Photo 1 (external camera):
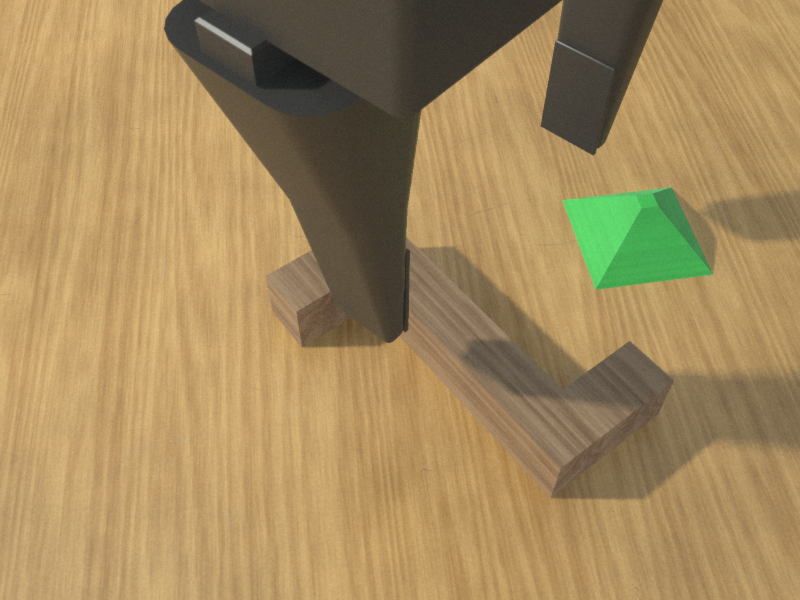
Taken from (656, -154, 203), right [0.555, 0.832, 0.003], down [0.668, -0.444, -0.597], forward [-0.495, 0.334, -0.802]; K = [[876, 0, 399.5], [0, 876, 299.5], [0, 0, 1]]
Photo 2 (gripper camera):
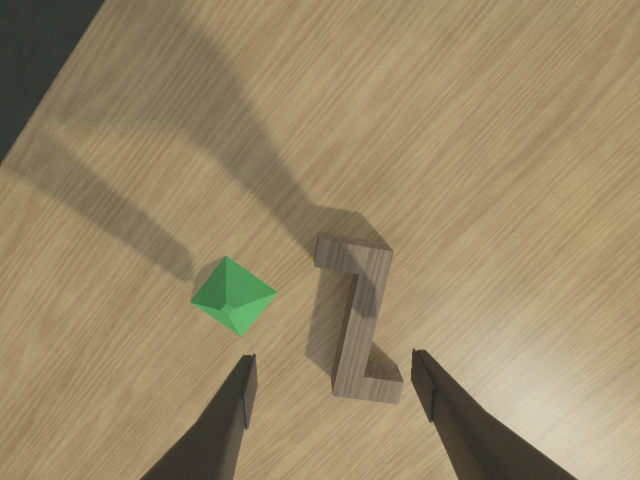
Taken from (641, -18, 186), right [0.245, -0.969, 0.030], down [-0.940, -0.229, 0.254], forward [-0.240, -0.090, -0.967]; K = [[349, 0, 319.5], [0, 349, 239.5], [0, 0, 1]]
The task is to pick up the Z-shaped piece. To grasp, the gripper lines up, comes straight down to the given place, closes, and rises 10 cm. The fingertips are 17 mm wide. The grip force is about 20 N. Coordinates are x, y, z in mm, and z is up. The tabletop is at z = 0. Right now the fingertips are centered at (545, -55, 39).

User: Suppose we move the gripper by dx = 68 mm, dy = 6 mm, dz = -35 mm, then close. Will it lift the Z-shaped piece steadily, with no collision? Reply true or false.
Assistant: false

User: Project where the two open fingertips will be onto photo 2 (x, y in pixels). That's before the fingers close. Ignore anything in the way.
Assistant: (280, 218) and (420, 215)

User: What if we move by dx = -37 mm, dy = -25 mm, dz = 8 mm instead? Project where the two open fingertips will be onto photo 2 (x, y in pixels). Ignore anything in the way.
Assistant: (289, 453) and (441, 447)

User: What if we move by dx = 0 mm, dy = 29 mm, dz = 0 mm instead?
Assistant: (195, 356) and (353, 352)

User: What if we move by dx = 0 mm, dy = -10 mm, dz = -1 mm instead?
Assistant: (277, 372) and (429, 367)

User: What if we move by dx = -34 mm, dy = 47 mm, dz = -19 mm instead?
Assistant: (165, 382) and (302, 378)

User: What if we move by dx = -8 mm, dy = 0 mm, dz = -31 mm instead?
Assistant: (262, 347) and (391, 343)

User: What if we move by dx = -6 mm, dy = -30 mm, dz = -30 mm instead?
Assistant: (313, 355) and (441, 352)
